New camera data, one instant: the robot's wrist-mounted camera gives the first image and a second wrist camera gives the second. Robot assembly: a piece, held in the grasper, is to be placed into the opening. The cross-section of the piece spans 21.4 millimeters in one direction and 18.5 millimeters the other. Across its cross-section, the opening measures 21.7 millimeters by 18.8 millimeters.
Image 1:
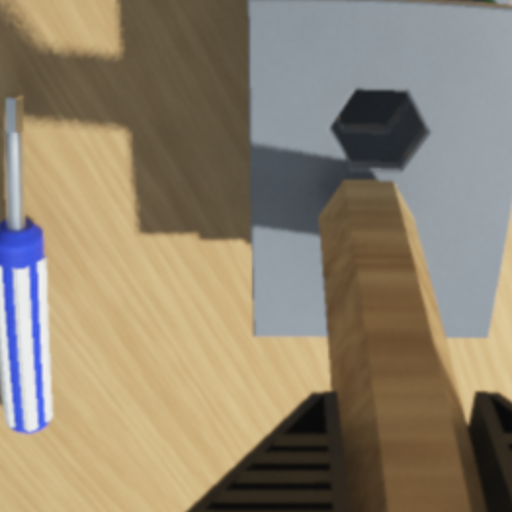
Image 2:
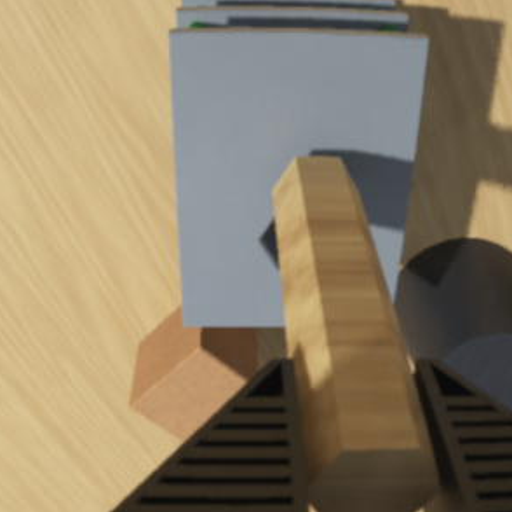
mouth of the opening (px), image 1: [378, 131]
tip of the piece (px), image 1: [366, 217]
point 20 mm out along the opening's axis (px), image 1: [389, 169]
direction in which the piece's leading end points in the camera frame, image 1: [0.01, -0.65, 0.76]
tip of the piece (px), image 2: [315, 190]
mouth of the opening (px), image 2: [301, 240]
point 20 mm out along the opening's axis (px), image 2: [307, 282]
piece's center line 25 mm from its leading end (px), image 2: [326, 243]
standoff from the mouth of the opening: 6 mm
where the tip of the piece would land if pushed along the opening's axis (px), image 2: [313, 179]
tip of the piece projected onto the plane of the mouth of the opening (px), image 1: [363, 204]
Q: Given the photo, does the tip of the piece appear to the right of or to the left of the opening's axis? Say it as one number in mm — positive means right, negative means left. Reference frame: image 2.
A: +6
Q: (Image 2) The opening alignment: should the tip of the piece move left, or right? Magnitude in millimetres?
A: left, 6 mm
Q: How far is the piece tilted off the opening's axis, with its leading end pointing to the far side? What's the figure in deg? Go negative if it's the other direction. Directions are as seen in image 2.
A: 0
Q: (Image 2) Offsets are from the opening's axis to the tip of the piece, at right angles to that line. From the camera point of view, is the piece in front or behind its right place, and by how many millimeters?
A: In front, 17 mm
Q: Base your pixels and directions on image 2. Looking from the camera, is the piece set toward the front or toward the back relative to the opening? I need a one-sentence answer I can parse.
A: It is set toward the front.
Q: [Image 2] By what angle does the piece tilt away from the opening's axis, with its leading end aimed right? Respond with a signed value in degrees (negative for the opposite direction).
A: 0
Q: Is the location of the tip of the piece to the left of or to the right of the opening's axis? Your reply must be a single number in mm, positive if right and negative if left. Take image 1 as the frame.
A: -7
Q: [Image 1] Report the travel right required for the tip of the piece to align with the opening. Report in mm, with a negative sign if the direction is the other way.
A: +7
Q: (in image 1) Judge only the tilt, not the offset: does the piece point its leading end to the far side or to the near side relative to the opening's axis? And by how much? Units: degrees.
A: 0 degrees
